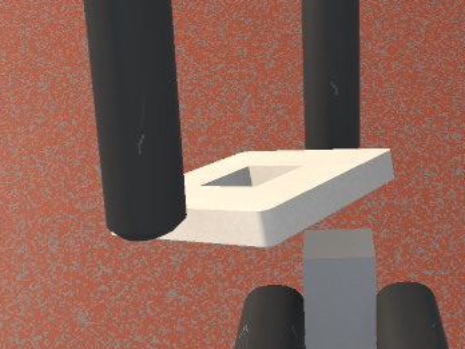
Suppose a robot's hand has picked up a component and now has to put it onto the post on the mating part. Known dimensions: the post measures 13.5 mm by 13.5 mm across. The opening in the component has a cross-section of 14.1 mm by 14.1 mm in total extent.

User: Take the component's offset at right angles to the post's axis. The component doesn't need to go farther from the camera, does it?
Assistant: No, it doesn't.

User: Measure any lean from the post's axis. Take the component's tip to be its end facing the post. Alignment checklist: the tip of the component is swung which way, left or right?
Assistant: right

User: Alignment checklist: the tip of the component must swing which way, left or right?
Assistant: left

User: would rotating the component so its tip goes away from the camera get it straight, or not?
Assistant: yes

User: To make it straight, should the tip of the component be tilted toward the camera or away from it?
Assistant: The tip should be tilted 6° away from the camera.

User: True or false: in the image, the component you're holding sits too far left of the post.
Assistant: True

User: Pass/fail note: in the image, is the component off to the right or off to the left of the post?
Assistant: Off to the left

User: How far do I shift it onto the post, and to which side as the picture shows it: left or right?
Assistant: 15.2 mm to the right
